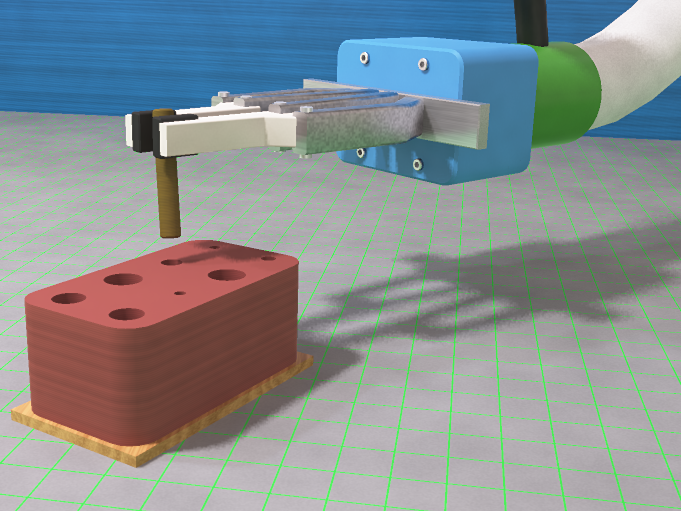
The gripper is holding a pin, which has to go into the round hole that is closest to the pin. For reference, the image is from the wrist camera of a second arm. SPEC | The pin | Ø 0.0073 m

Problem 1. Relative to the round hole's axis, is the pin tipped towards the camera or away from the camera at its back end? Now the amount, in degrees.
away, 11°
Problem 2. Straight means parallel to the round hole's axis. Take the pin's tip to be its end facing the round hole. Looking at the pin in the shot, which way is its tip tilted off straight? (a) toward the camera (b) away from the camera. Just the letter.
a
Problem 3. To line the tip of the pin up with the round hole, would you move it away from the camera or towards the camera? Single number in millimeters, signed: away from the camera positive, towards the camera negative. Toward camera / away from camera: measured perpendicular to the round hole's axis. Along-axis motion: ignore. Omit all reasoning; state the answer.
0.1
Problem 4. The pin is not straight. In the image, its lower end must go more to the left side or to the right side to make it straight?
left
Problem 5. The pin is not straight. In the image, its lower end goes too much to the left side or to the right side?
right
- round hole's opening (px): (171, 262)
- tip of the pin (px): (170, 237)
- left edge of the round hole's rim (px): (160, 262)
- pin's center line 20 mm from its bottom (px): (167, 180)
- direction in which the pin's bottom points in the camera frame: [0.05, 0.99, 0.10]
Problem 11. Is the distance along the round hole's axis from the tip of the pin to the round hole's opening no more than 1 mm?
no
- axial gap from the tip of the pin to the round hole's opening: 9.0 mm
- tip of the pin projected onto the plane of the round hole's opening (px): (171, 262)
